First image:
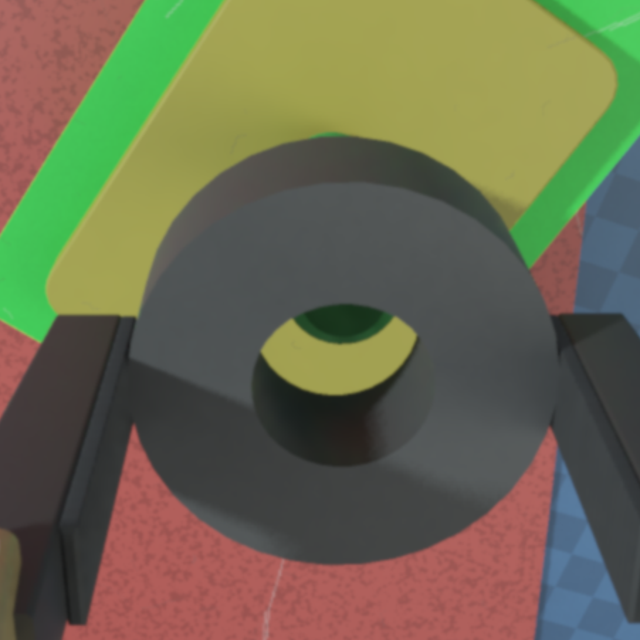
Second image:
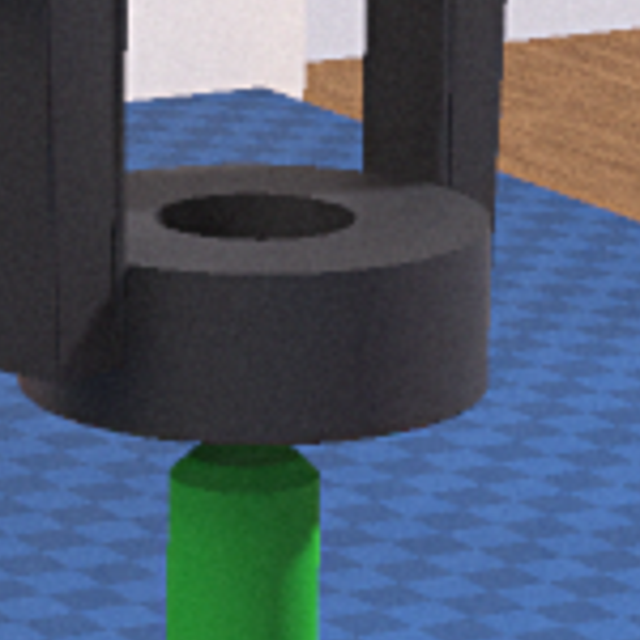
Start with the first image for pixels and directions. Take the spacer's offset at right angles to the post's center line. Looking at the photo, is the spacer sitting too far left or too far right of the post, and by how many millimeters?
Too far left, 1.1 mm
